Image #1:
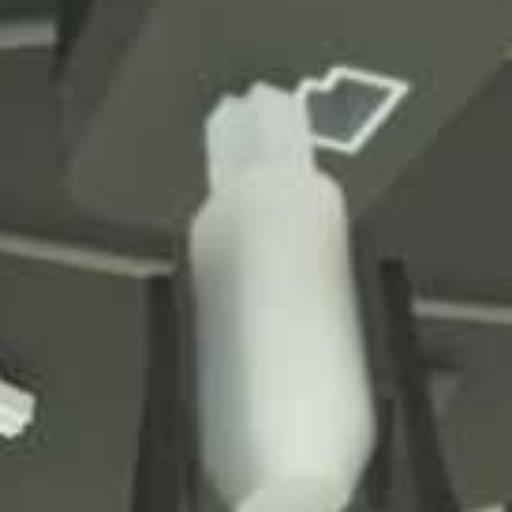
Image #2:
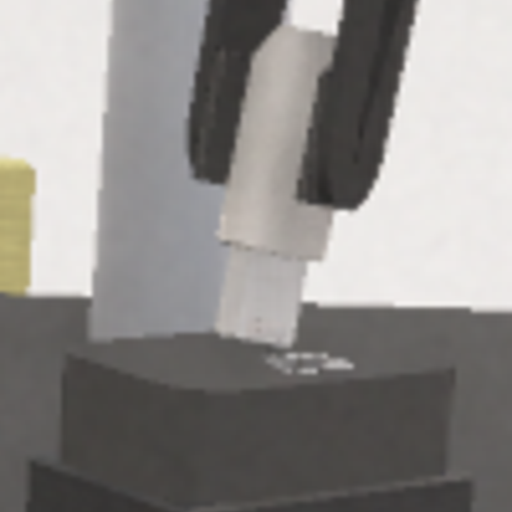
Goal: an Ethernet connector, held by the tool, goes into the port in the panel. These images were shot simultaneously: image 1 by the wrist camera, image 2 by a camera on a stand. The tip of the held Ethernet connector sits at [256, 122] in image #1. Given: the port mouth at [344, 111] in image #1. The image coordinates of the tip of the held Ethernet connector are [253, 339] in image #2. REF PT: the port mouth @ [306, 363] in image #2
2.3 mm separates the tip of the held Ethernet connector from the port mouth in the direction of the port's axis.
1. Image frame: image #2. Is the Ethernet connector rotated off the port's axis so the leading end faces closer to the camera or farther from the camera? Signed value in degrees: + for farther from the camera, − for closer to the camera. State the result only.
-7
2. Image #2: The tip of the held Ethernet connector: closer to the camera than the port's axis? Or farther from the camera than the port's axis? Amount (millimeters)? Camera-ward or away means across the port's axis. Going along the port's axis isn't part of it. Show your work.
Image #2: leading end at [253, 339], port at [306, 363]
Image #1: leading end at [256, 122], port at [344, 111]
Let g be the gap along the axis, d the offset away from image #2's camera, and s the offset to the right in image #2
s ≈ -9.3 mm
In image #2 it looks 3.3 mm out along the axis: 0.98 g + 0.19 d = 3.3
In image #1 it looks 0.6 mm out along the axis: 0.8 g - 0.56 d - 0.2 s = 0.6
Solving: g = 2.3 mm, d = 5.5 mm
Final answer: farther, 5.5 mm
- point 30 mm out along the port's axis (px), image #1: [356, 331]
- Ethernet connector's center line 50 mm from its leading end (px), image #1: [290, 483]
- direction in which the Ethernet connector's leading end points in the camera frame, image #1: [-0.02, -0.77, 0.63]
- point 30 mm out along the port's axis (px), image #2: [320, 185]
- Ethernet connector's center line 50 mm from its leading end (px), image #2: [311, 46]
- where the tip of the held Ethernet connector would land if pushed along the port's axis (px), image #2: [252, 353]
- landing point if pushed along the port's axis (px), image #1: [256, 106]
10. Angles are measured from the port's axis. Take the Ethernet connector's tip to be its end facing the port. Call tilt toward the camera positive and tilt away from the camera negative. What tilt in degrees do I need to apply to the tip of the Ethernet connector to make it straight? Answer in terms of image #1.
+9°
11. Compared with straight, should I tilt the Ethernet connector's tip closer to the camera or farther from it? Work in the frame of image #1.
Closer to the camera.
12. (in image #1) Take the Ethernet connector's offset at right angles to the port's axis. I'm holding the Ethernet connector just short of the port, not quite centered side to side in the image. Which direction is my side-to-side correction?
Rightward.
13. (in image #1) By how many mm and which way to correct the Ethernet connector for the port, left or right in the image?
10.7 mm right
